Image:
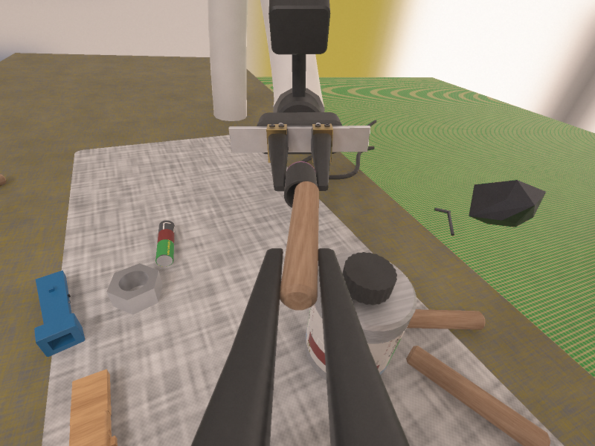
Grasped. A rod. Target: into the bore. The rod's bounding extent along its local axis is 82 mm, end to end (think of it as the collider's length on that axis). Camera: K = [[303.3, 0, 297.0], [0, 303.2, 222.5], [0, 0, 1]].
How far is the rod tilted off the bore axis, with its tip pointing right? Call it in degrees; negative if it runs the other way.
+3.4

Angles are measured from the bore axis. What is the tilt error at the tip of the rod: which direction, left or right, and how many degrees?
Right, 3.4°

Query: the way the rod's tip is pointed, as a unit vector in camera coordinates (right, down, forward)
[0.07, -0.58, 0.81]

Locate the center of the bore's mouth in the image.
[300, 195]

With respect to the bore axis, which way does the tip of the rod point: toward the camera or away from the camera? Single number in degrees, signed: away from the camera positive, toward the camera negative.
-2.4

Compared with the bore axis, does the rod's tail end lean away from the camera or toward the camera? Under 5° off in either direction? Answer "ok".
ok

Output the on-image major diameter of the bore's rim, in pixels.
29

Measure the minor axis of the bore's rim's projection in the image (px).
25

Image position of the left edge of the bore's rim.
[286, 196]

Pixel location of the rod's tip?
[307, 190]

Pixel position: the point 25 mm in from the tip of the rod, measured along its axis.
[305, 214]

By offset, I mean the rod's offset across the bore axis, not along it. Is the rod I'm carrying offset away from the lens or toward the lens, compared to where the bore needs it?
It's offset toward the lens.

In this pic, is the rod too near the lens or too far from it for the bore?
Too near

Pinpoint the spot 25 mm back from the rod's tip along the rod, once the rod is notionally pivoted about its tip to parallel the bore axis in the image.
[307, 212]

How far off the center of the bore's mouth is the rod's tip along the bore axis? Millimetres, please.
5.5 mm

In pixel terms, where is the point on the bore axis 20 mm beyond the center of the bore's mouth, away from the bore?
[301, 212]

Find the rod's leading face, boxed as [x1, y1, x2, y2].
[298, 182, 315, 197]

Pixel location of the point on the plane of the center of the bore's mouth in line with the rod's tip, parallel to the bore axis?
[306, 186]
